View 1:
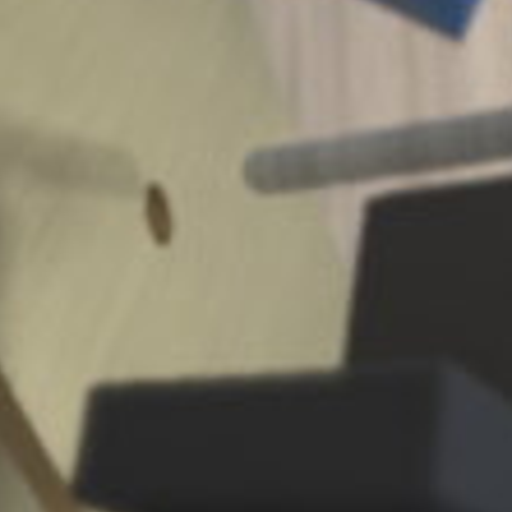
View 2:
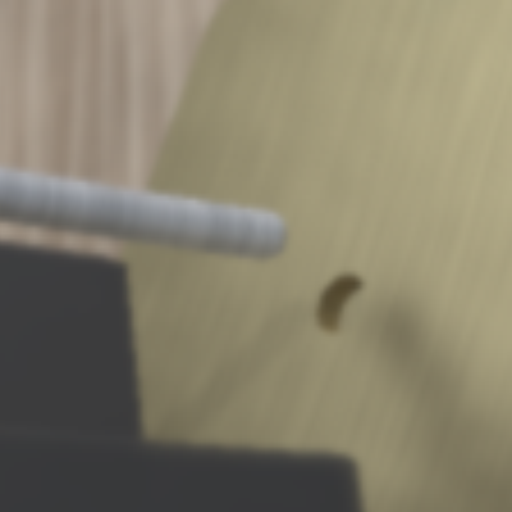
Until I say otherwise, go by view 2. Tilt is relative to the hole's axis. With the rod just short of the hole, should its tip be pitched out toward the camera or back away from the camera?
Back away from the camera

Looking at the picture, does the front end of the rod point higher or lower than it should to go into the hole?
higher

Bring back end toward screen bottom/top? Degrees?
Toward screen top, 17°

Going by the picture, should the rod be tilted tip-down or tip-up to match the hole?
tip-down

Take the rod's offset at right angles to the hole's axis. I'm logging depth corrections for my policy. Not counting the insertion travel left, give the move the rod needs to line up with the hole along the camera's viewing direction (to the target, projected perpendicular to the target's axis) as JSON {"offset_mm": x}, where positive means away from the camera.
{"offset_mm": -1.8}

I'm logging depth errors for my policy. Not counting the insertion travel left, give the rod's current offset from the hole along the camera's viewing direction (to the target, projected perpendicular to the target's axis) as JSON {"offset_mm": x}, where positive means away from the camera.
{"offset_mm": 1.8}

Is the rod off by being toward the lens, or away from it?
Away from the lens, 1.8 mm.

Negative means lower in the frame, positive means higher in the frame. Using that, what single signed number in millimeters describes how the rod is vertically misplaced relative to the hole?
+2.9 mm
